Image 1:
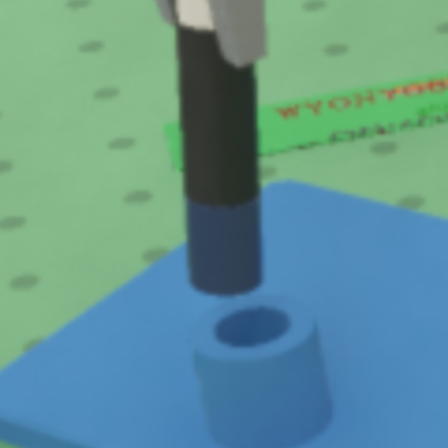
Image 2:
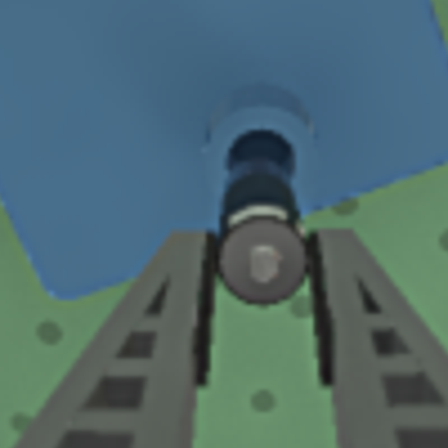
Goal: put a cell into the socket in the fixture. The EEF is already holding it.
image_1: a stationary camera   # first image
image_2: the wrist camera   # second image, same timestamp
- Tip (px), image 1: [226, 282]
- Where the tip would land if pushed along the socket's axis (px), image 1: [236, 331]
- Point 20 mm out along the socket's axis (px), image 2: [262, 204]
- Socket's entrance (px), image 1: [252, 326]
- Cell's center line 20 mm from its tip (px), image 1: [220, 149]
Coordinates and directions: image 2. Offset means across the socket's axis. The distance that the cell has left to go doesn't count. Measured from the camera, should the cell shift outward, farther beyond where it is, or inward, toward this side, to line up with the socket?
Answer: Inward
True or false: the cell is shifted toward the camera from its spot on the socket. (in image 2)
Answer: False
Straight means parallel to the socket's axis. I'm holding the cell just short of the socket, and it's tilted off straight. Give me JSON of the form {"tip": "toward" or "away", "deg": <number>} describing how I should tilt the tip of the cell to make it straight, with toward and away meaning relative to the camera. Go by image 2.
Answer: {"tip": "toward", "deg": 9}
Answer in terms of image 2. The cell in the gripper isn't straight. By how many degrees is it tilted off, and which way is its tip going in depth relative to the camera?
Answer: 9°, tip away from the camera
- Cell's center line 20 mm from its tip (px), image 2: [260, 218]
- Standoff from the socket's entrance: 8 mm
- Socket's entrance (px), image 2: [261, 162]
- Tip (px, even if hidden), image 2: [258, 192]
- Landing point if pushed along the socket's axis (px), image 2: [257, 176]
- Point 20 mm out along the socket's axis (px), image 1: [227, 202]
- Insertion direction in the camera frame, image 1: [0.06, 0.79, 0.61]
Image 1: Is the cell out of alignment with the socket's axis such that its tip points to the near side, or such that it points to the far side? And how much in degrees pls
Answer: 3° to the near side
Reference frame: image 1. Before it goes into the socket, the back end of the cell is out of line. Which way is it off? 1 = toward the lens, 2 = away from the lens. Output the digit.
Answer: 2
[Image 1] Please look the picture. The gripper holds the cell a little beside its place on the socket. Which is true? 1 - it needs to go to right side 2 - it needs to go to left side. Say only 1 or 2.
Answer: 1
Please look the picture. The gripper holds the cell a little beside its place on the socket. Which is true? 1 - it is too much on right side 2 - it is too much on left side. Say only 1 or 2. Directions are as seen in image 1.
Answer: 2
